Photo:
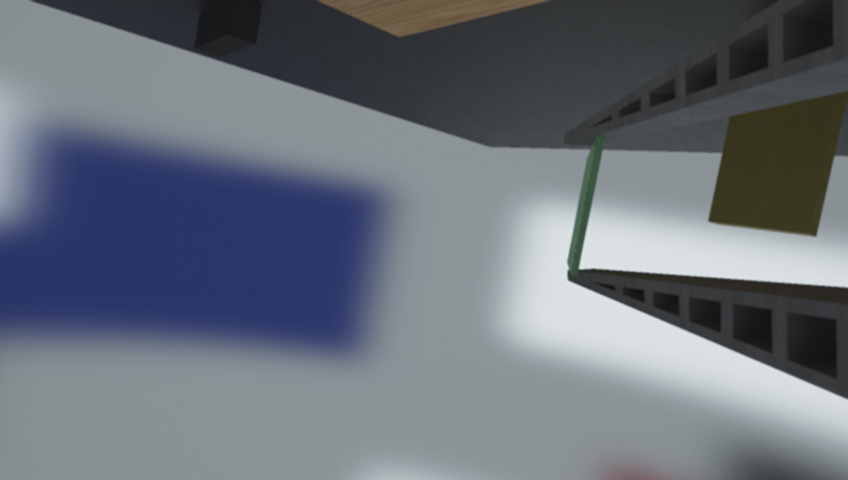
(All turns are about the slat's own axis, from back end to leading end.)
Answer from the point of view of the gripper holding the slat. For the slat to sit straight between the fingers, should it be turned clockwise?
No
